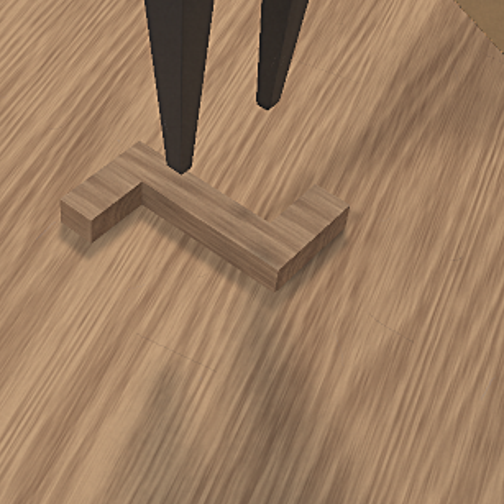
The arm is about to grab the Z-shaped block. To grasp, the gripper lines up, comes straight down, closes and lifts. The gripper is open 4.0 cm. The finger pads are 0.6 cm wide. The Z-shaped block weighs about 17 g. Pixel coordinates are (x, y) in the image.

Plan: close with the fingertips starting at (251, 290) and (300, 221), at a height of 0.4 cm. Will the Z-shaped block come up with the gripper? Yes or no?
No
